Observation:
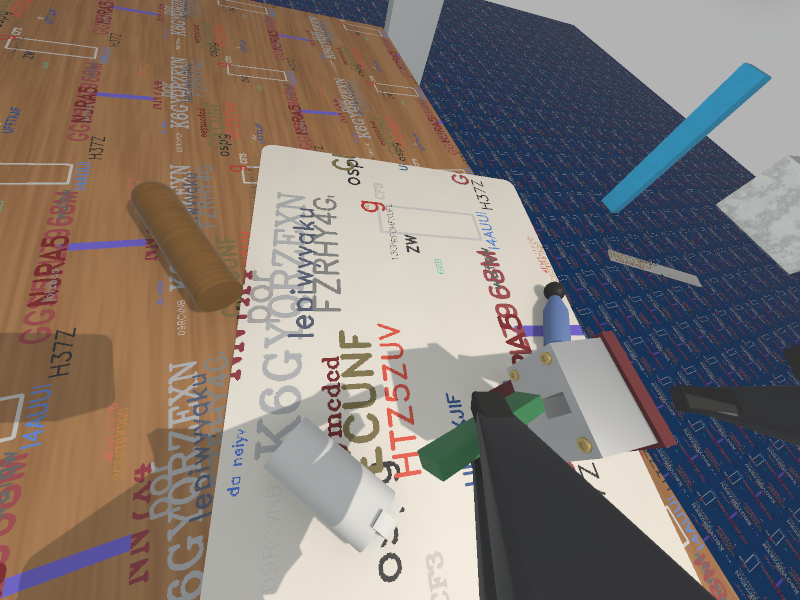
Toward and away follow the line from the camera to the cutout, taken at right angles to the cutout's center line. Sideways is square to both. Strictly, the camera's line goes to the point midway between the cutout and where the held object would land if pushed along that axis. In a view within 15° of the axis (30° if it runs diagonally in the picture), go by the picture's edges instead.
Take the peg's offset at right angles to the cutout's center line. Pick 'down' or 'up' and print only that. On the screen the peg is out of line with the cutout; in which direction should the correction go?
down

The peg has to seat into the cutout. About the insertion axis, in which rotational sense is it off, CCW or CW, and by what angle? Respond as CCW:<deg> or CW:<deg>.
CW:23

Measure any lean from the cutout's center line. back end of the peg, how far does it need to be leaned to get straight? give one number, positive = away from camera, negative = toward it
+3°

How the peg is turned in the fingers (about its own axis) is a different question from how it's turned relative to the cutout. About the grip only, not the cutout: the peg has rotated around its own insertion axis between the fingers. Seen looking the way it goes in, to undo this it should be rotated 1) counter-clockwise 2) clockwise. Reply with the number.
2

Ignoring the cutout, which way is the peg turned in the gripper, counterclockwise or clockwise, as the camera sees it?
It's turned counterclockwise in the gripper.

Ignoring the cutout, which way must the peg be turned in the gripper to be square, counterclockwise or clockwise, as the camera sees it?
It must be turned clockwise in the gripper.

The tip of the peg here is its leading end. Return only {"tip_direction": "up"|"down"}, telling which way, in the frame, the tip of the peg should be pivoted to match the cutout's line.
{"tip_direction": "down"}

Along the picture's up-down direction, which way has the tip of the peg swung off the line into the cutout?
Upward

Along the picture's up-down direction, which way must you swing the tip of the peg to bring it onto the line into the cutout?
Downward
